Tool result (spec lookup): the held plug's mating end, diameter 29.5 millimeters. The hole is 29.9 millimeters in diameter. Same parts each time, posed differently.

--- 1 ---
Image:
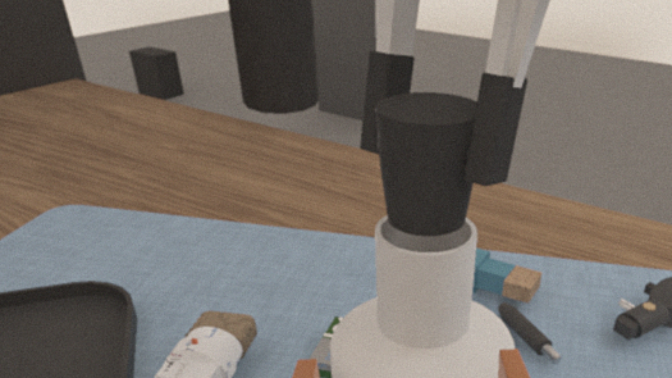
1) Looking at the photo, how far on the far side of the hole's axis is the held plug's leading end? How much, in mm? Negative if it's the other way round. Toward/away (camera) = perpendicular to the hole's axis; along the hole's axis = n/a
0
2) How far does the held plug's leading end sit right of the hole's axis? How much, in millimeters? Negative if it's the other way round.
0
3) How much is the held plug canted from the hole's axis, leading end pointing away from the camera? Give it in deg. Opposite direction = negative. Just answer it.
0
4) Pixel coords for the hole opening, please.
[426, 229]
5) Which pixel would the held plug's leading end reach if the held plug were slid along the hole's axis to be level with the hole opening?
[426, 229]
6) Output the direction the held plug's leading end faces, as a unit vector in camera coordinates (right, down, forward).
[-0.03, 0.82, 0.57]

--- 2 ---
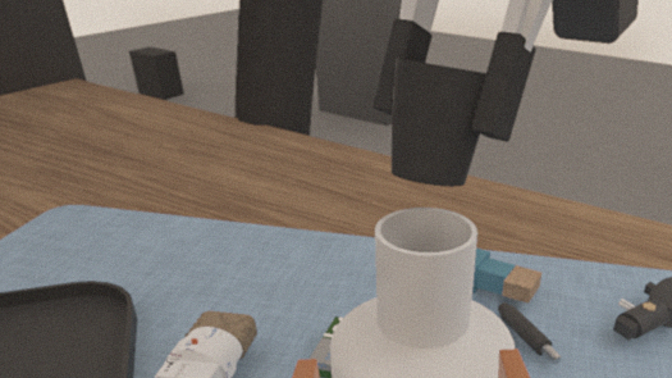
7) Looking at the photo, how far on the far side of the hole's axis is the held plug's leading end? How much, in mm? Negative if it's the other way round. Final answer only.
16
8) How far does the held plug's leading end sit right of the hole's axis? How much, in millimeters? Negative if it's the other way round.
0
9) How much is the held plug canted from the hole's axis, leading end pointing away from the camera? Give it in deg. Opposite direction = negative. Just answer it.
-13
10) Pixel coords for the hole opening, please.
[426, 229]
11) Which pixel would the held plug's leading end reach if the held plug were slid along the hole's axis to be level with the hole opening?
[427, 208]
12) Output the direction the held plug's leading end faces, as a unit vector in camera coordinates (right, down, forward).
[-0.15, 0.92, 0.37]
